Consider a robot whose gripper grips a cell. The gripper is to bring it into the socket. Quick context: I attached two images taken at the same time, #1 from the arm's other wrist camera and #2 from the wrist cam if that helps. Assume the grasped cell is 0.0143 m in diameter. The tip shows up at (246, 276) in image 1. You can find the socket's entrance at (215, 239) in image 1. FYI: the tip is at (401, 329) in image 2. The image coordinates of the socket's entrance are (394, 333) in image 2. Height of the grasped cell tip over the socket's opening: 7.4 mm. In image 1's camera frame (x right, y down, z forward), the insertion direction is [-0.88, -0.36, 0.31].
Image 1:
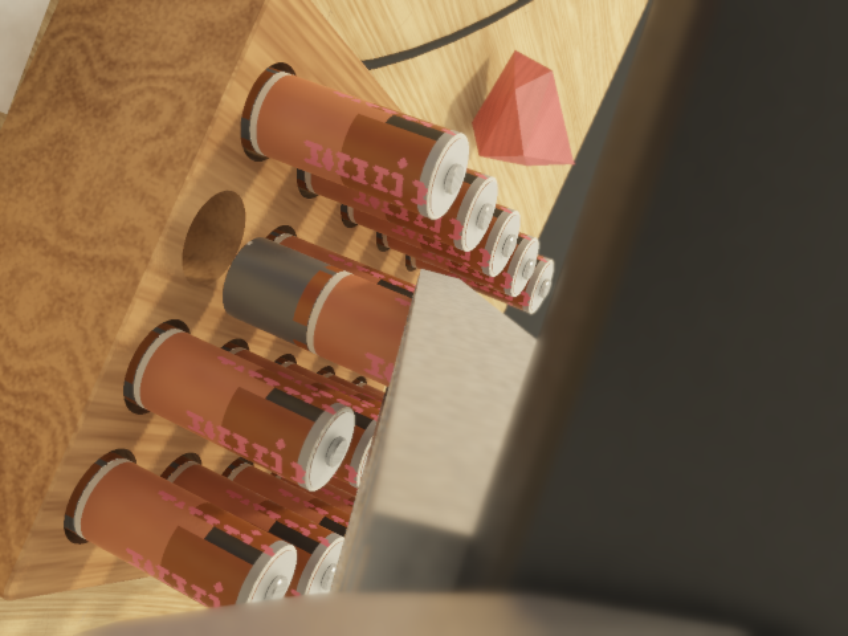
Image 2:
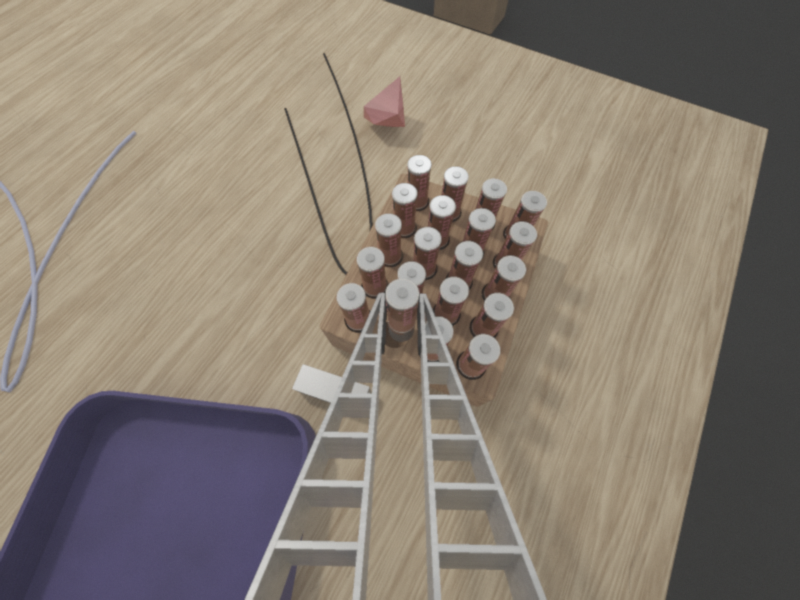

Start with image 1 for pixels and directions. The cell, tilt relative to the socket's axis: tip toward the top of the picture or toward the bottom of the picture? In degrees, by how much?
0.2° up
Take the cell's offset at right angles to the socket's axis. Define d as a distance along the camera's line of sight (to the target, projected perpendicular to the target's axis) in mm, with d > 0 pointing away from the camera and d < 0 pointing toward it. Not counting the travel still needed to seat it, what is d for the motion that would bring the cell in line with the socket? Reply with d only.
-1.5
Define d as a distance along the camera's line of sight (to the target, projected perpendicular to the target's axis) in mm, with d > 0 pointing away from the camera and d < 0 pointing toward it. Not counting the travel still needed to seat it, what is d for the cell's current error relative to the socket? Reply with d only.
1.5
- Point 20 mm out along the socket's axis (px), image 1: (315, 281)
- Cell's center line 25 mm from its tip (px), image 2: (401, 314)
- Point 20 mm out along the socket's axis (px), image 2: (394, 322)
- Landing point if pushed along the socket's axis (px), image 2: (401, 333)
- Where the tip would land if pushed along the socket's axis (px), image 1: (210, 261)
